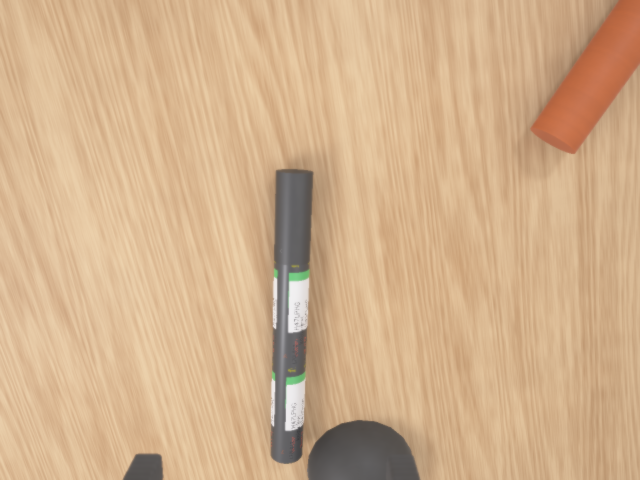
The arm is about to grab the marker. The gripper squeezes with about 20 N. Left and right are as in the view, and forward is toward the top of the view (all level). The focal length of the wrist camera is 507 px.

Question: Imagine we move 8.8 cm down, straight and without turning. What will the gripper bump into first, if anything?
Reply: Nothing

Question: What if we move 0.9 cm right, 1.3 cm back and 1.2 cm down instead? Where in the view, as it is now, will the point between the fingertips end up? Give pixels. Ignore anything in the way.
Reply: (309, 475)

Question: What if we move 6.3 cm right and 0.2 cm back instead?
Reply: (502, 471)

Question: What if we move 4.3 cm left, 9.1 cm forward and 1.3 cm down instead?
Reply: (101, 124)

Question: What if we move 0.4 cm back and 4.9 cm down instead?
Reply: (285, 386)
